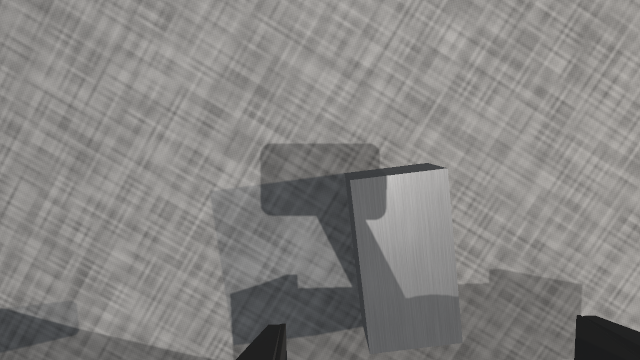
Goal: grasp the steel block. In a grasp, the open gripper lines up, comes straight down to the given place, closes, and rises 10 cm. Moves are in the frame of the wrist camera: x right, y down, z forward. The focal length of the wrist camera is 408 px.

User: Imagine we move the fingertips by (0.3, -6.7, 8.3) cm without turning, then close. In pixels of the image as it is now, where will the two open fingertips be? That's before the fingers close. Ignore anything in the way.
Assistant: (304, 154) and (481, 150)

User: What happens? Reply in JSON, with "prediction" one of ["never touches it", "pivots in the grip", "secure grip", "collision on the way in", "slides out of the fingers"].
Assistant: {"prediction": "slides out of the fingers"}

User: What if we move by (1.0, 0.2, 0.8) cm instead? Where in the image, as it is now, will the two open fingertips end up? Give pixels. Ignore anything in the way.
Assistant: (317, 343) and (588, 335)

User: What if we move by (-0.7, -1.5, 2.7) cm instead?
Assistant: (273, 280) and (512, 274)
